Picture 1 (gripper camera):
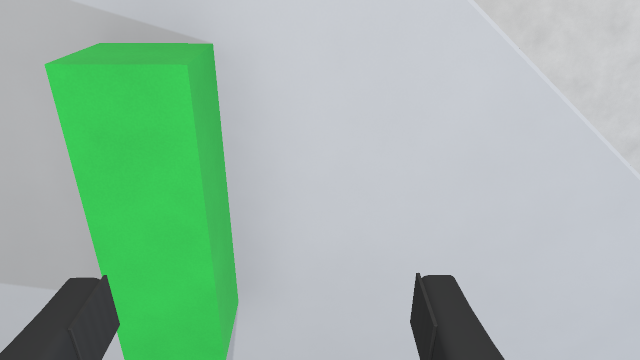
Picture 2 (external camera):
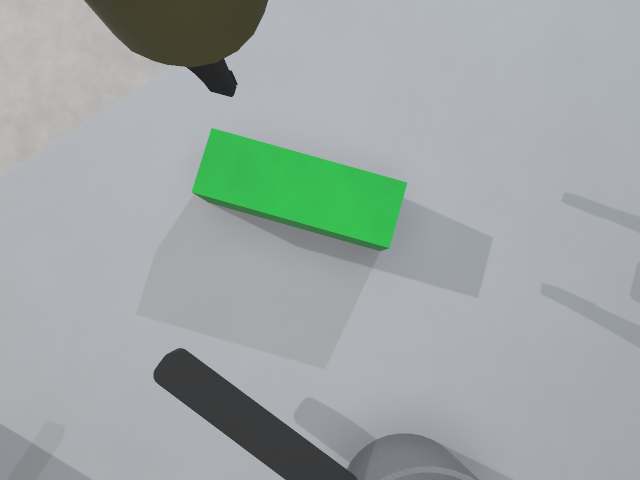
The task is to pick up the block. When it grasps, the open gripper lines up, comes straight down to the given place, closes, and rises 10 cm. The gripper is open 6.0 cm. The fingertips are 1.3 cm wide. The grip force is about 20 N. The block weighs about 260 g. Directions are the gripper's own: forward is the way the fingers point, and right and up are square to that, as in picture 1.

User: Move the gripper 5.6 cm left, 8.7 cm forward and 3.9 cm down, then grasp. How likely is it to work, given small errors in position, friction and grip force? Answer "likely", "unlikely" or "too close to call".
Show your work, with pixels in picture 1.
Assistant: Open fingertips: (84, 228) and (228, 227)
Their height above the table: 3.8 cm
Way in: clear.
The fingers overlap it by 0.5 cm from their tips.
Width at the pads: 4.7 cm
Once gripped, the pads press on it head-on.
Weight: about 260 g
Center of mass: (166, 213), 0.4 cm horizontally from the middle of where it's gripped
The pads can hold that.
Answer: likely

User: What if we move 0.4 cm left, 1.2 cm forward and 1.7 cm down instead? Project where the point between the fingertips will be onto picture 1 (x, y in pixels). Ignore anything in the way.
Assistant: (254, 318)

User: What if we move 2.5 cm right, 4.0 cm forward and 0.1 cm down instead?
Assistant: (366, 205)
